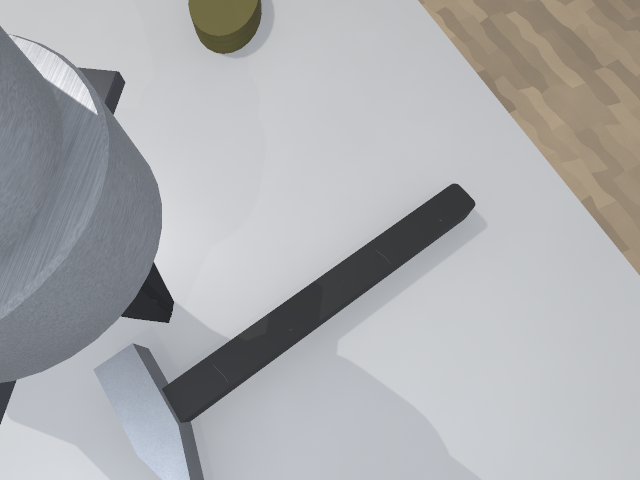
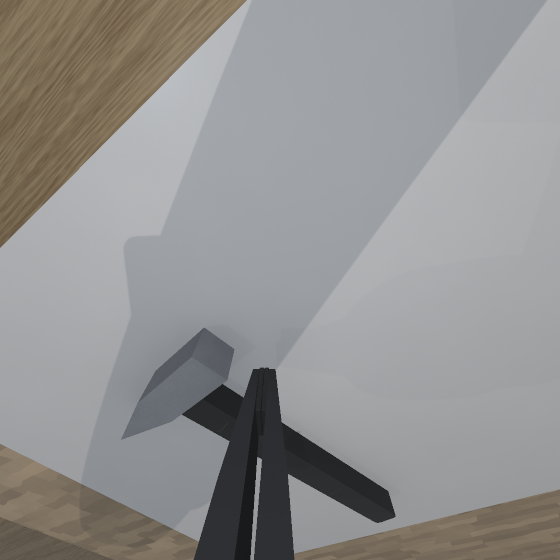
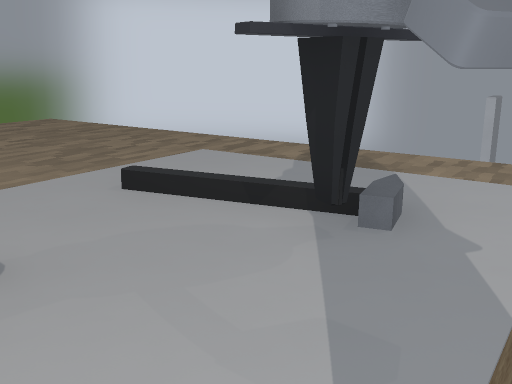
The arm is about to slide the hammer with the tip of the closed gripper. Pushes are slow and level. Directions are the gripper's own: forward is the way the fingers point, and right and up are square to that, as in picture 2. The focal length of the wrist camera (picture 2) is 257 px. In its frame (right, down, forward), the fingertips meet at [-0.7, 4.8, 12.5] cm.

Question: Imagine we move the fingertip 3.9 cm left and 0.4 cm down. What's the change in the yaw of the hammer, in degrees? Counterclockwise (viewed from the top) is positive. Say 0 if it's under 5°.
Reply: 22

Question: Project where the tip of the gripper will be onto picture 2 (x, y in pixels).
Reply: [186, 386]

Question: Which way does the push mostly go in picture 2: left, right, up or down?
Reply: left

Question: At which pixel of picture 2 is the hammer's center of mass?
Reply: [198, 396]

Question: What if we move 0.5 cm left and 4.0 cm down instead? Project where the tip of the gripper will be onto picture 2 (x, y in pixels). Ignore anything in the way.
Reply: [259, 429]

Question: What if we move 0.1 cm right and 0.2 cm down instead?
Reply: [268, 382]

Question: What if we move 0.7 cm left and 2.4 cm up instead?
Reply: [247, 342]
